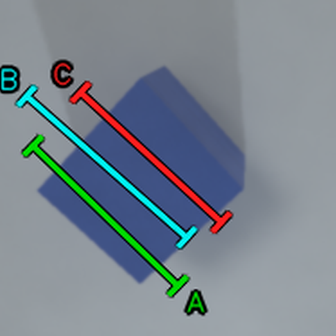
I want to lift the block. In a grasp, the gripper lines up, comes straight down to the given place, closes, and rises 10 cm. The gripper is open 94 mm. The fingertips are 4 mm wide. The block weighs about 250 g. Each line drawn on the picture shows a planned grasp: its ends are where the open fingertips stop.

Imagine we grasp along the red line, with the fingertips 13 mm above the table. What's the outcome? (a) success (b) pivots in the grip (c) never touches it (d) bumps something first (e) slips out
a
